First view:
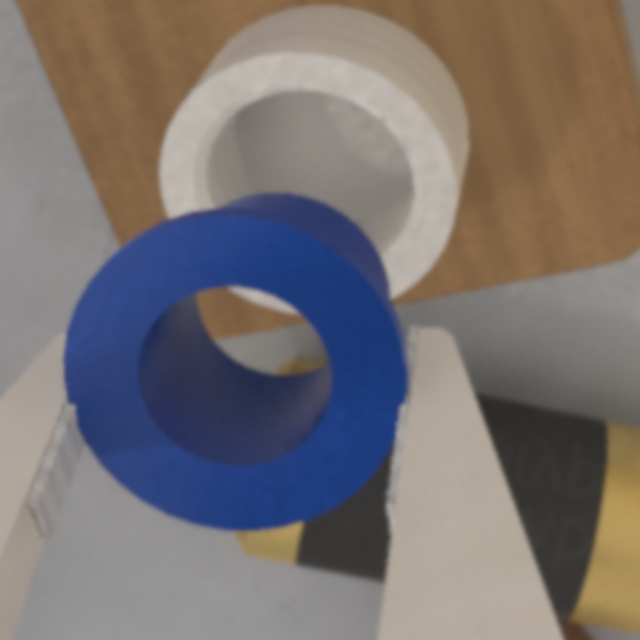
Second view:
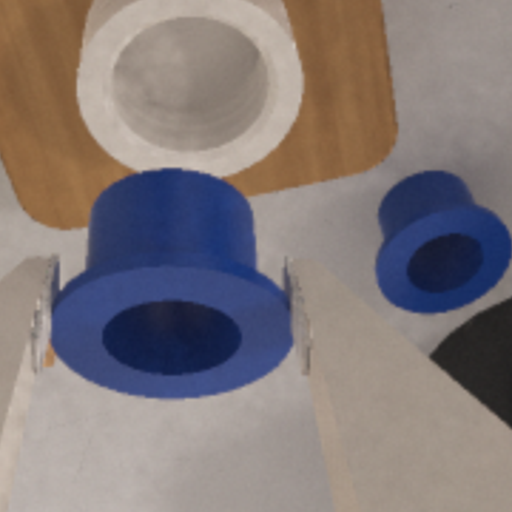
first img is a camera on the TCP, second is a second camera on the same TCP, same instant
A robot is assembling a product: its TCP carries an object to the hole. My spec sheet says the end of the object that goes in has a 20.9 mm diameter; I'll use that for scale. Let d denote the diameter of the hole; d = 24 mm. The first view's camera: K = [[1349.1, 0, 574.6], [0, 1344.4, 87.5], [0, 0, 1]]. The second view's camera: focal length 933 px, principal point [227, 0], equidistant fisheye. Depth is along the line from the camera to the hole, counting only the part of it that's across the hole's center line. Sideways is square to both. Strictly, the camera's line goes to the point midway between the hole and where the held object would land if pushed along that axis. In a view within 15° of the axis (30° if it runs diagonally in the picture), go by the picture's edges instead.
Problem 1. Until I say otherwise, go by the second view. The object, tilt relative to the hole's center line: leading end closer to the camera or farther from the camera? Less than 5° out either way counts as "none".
closer
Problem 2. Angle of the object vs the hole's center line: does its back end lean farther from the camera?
yes
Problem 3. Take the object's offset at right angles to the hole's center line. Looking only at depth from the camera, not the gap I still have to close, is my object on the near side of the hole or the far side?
It's on the far side.
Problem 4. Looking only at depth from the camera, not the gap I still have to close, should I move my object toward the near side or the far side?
Toward the near side.
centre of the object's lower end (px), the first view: [281, 297]
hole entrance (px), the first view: [308, 189]
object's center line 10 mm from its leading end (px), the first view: [256, 340]
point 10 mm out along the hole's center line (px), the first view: [289, 233]
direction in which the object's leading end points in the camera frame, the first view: [0.00, -0.23, 0.97]
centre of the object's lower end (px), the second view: [171, 224]
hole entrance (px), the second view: [190, 91]
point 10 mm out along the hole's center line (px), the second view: [192, 128]
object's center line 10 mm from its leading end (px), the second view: [171, 287]
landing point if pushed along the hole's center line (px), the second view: [168, 107]
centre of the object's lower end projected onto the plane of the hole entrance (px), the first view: [334, 167]
